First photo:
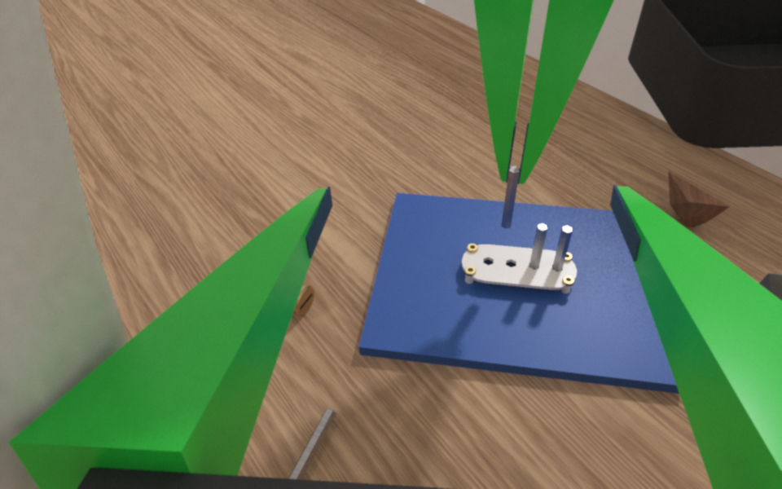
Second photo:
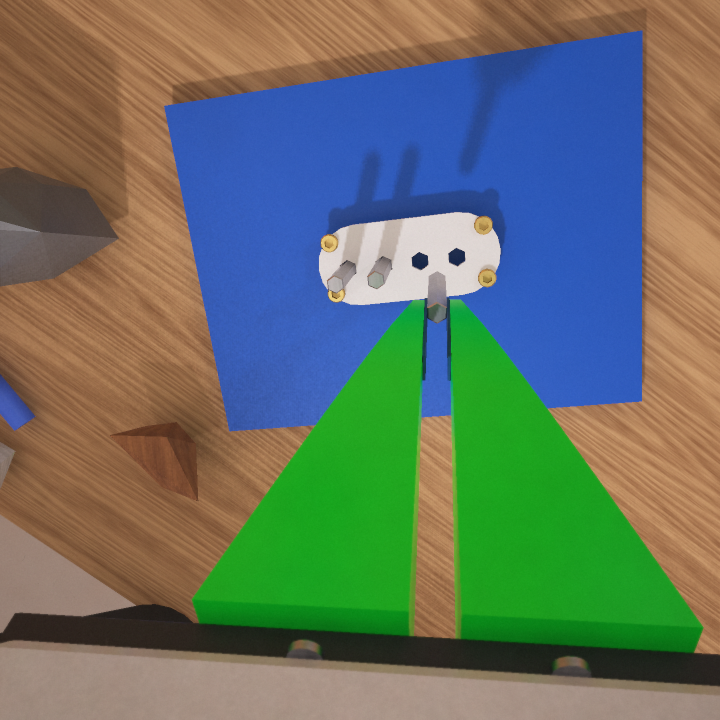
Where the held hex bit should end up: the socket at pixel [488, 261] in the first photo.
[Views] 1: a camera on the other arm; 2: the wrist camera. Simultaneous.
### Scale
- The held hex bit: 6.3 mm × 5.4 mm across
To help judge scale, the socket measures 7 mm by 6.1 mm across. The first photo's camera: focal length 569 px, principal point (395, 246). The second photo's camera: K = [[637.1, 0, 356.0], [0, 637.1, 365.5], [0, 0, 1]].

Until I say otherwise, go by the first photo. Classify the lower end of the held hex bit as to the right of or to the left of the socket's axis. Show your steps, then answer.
Leading end at (506, 225), socket at (488, 261)
Gap along the axis ≈ 27.4 mm
Pushed straight in, it lands at (501, 258)
Its miss has a component of 12.2 px to the right
Scale that way ≈ 1.68 px/mm
Offset = 12.2 / 1.68 = 7.3 mm
Answer: right
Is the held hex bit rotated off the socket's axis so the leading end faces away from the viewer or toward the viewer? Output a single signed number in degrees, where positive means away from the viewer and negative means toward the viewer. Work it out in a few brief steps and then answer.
Leading end at (506, 225)
30 mm back along its center line: (512, 183)
If it were straight, that would be at (512, 184)
The difference has a component of 1.9 px away from the viewer
At about 1.18 px/mm, that's 1.9 / 1.18 = 1.6 mm
Its tail end leans asin(1.6 / 30) = 3° that way, so its leading end points toward the viewer
Answer: -3
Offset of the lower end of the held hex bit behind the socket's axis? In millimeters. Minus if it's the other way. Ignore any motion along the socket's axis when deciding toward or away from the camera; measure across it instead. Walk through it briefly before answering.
Leading end at (506, 225), socket at (488, 261)
Gap along the axis ≈ 27.4 mm
Pushed straight in, it lands at (501, 258)
Its miss has a component of 4.0 px away from the viewer
Scale that way ≈ 1.19 px/mm
Offset = 4.0 / 1.19 = 3.4 mm
Answer: 3.4
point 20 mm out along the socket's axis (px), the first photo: (491, 237)
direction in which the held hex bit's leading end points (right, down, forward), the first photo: [0.02, 0.74, 0.67]
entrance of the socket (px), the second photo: (456, 257)
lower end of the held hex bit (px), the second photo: (437, 280)
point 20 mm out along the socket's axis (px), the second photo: (458, 265)
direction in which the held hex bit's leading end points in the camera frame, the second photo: [0.12, -0.35, 0.93]
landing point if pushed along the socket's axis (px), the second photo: (437, 267)
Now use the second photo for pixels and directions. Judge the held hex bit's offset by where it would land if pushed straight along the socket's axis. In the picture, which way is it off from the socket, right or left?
left
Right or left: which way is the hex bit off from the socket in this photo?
It's off to the left.
